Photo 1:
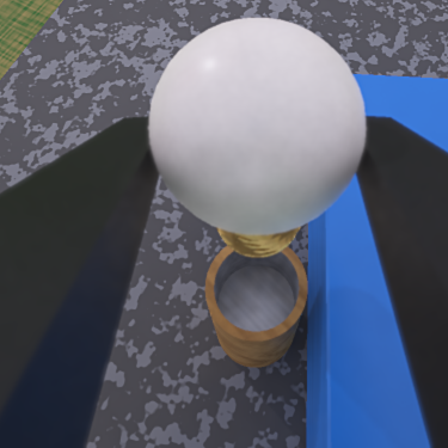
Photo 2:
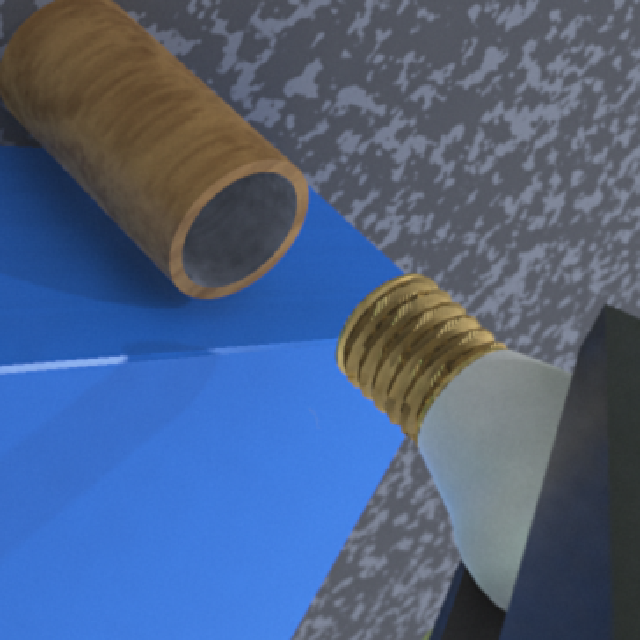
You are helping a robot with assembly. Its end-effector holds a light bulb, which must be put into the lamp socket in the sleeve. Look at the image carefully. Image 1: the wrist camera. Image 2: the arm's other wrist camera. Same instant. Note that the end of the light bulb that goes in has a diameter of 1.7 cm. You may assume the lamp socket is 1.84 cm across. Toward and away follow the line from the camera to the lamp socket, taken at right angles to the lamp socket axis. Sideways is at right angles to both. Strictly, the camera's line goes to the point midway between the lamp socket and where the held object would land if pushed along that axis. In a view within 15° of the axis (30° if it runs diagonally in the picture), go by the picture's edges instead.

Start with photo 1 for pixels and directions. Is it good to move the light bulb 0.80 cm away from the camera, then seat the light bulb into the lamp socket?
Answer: Not yet. That move goes the wrong way. Shift the light bulb 0.80 cm towards the camera. Then guide it straight in.

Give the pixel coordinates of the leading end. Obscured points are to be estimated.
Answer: (258, 216)

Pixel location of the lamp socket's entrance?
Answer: (256, 286)

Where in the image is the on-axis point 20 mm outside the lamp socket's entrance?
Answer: (257, 259)

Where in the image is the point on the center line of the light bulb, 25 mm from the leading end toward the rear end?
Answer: (258, 159)

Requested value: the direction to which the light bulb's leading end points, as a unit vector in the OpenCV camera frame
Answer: [-0.03, 0.54, 0.84]

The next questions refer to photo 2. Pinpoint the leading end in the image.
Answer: (382, 323)

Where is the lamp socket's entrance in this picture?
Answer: (241, 230)

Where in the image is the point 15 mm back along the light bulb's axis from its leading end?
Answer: (460, 394)

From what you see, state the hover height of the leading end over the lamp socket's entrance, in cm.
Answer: 2.13

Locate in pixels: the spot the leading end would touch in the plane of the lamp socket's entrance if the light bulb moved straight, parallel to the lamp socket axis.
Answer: (284, 229)

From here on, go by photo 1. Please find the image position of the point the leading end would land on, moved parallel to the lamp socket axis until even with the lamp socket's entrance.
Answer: (257, 249)
